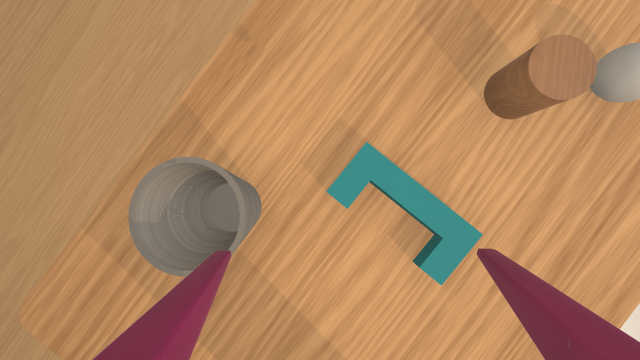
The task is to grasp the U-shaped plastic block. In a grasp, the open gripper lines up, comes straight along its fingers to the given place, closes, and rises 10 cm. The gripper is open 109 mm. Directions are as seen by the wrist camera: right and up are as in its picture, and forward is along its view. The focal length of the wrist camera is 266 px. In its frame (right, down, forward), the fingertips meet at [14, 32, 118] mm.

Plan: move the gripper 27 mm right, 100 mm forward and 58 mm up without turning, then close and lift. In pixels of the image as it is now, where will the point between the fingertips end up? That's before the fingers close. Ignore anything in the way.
[370, 148]

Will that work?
No.

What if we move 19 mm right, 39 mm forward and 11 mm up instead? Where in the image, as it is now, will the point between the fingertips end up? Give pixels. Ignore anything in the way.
[375, 216]

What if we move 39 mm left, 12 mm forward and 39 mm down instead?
[269, 325]

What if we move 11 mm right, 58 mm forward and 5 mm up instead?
[357, 221]

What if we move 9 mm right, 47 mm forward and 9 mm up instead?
[357, 217]

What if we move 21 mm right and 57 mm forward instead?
[374, 228]

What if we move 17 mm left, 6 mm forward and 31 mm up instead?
[314, 183]

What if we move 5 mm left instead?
[340, 252]

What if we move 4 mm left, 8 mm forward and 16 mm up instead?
[341, 215]
